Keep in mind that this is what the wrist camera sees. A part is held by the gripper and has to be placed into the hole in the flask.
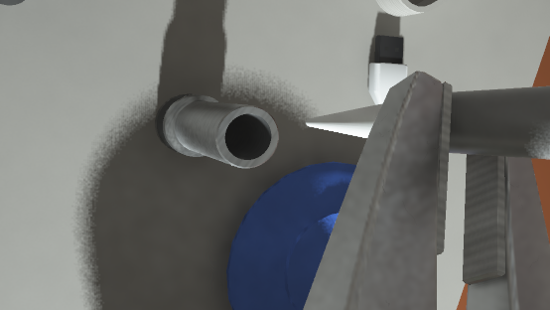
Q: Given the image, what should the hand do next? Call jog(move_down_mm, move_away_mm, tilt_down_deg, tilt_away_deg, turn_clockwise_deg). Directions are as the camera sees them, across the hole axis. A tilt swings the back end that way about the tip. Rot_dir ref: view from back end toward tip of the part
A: jog(6.4, -10.0, 3, -3, 0)
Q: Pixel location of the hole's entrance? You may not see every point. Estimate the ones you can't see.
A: (248, 136)
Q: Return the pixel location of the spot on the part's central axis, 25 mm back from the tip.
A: (359, 122)
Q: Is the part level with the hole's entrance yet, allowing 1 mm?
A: No
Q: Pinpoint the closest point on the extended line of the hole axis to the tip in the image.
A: (267, 141)
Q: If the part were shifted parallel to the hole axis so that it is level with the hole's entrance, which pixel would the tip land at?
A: (288, 119)
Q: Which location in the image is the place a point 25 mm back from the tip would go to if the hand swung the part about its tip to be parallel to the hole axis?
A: (354, 128)
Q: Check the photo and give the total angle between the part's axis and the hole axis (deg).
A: 4
